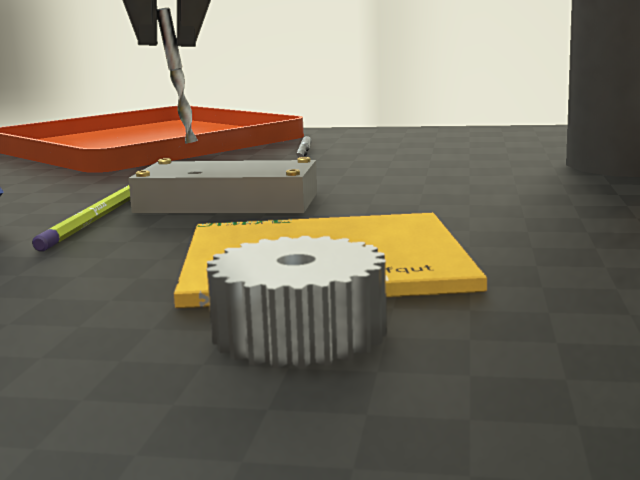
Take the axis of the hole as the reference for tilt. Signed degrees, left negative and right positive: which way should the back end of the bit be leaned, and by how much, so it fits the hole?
+8°
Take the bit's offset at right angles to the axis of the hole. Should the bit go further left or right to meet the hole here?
right
